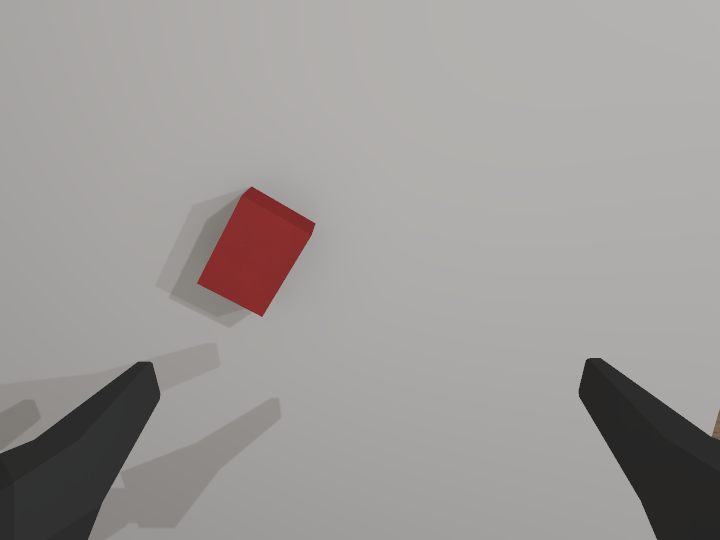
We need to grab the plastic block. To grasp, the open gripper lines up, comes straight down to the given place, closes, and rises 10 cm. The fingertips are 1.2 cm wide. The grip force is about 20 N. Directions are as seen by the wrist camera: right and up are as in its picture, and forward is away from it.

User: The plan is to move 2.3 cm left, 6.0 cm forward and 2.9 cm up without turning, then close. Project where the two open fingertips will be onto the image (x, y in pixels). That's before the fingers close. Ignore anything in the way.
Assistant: (169, 268) and (444, 265)

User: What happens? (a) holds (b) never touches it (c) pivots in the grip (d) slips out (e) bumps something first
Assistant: a
